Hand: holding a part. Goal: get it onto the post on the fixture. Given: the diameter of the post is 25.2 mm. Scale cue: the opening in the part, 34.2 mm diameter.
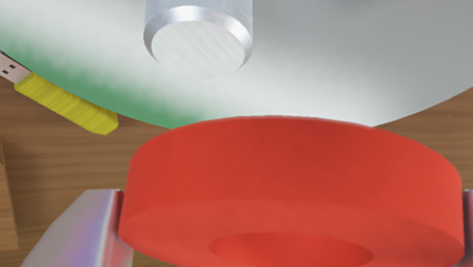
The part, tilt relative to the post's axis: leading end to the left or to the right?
right

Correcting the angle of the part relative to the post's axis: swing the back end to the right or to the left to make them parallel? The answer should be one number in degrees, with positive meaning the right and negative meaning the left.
+5

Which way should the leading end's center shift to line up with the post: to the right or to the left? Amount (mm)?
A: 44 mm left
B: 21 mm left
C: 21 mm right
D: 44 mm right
B

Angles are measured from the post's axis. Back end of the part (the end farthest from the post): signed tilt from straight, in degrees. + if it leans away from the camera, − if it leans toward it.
2°

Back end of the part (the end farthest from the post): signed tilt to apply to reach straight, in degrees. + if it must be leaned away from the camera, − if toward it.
-2°
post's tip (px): [198, 52]
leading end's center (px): [294, 194]
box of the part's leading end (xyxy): [130, 114, 461, 235]
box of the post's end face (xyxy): [151, 20, 244, 79]
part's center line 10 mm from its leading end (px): [291, 238]
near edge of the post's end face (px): [194, 20]
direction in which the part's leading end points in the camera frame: [0.06, -0.96, 0.28]
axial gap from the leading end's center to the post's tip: 36 mm
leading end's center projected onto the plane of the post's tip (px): [289, 53]
